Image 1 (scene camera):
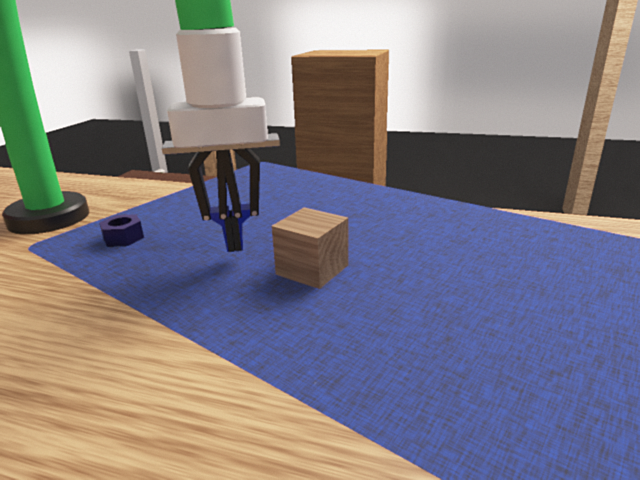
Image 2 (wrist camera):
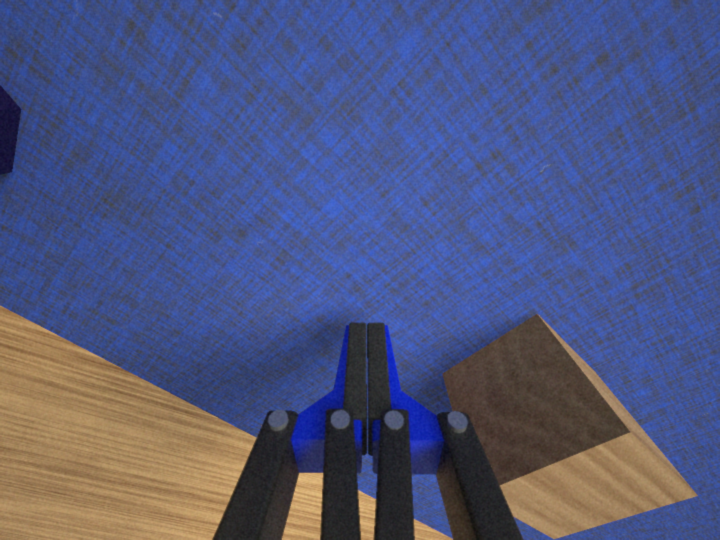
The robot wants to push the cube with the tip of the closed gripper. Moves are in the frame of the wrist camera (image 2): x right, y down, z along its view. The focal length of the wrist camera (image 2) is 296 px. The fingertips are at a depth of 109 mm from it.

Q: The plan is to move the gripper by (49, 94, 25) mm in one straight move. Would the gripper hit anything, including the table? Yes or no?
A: Yes
